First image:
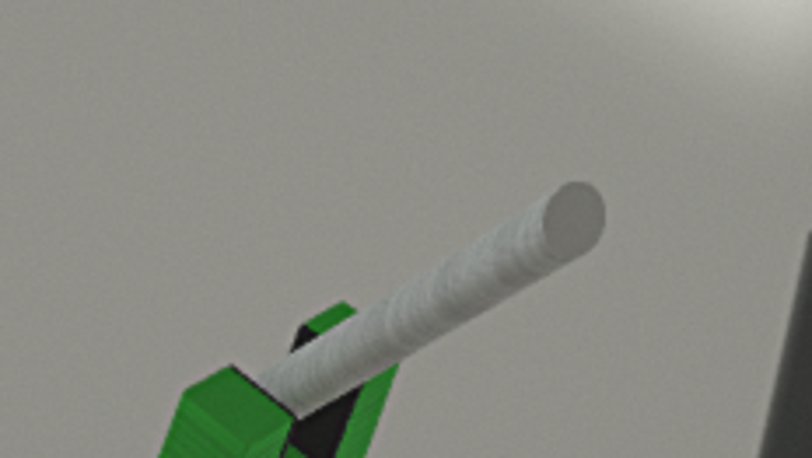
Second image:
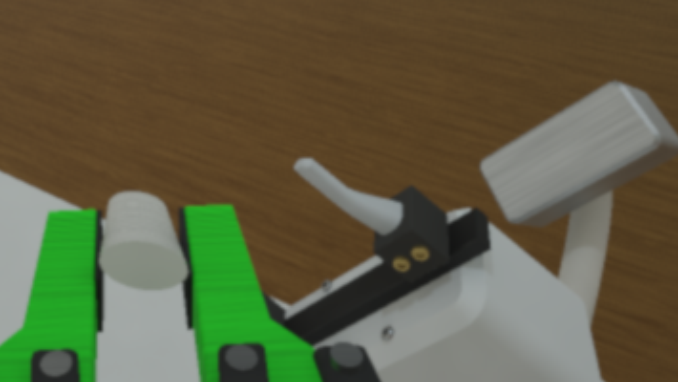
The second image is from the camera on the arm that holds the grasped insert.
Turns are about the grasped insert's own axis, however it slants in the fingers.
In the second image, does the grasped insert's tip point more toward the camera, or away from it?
away
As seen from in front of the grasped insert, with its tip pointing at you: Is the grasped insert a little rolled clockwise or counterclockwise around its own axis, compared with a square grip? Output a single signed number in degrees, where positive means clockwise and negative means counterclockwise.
-10
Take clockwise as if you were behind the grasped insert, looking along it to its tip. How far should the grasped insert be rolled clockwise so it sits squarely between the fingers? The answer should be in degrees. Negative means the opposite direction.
-10
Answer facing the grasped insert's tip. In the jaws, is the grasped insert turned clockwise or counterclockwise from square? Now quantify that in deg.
10° counterclockwise
